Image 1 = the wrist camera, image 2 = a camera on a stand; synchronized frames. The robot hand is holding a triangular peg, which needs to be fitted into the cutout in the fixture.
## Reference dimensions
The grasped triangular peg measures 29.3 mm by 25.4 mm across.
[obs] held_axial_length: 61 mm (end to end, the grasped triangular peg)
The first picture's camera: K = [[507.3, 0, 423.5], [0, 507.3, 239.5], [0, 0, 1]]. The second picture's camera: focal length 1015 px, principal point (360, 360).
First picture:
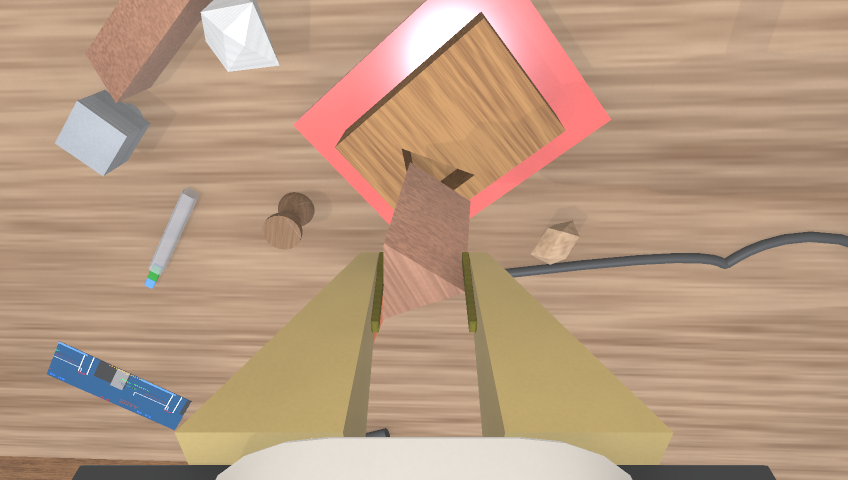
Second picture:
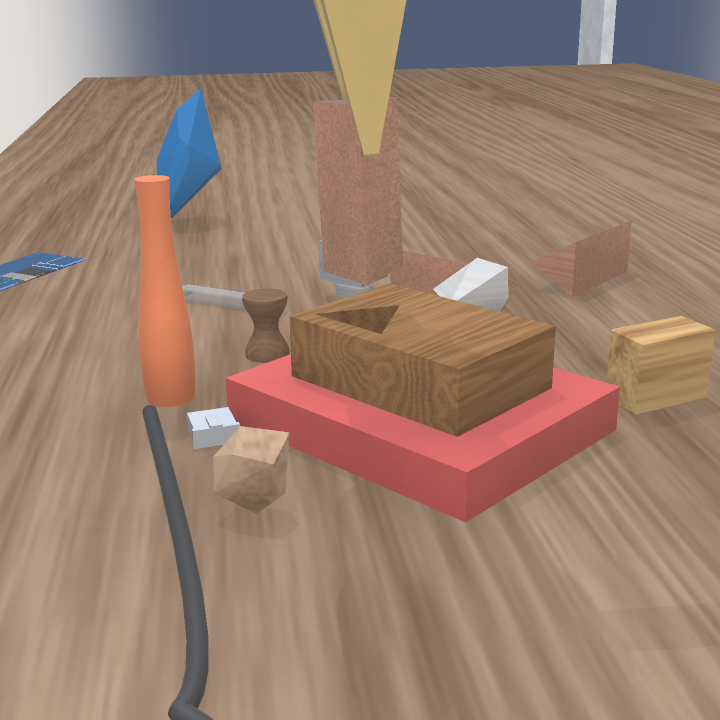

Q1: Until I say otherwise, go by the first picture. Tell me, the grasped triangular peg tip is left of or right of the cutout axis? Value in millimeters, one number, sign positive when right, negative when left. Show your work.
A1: Tip at (429, 197), cutout at (430, 181)
Gap along the axis ≈ 16.5 mm
Pushed straight in, it lands at (431, 181)
Its miss has a component of 0.3 px right
Scale that way ≈ 2.29 px/mm
Offset = 0.3 / 2.29 = 0.1 mm
So: 0.1
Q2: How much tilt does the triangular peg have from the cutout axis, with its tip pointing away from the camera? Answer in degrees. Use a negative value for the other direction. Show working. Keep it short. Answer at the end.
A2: Tip at (429, 197)
50 mm back along its center line: (414, 266)
If it were straight, that would be at (421, 262)
The difference has a component of 5.0 px farther from the camera
At about 2.59 px/mm, that's 5.0 / 2.59 = 1.9 mm
Its tail end leans asin(1.9 / 50) = 2° that way, so its tip points closer to the camera
So: -2
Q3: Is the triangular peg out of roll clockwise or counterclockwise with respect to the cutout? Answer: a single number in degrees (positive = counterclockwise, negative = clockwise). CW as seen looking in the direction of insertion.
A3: -14
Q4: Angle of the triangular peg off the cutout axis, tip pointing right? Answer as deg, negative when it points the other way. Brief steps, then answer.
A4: Tip at (429, 197)
50 mm back along its center line: (414, 266)
If it were straight, that would be at (421, 262)
The difference has a component of 6.5 px left
At about 3.08 px/mm, that's 6.5 / 3.08 = 2.1 mm
Its tail end leans asin(2.1 / 50) = 2° that way, so its tip points right
So: 2
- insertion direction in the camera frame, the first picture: [0.06, -0.50, 0.87]
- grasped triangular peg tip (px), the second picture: (364, 274)
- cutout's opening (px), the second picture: (365, 317)
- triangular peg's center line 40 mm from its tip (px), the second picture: (359, 162)
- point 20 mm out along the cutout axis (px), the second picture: (364, 264)
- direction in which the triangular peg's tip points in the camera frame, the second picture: [0.05, 0.95, 0.32]
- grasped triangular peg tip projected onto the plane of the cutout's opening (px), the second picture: (365, 317)
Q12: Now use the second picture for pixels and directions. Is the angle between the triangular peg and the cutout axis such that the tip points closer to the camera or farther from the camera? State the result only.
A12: closer
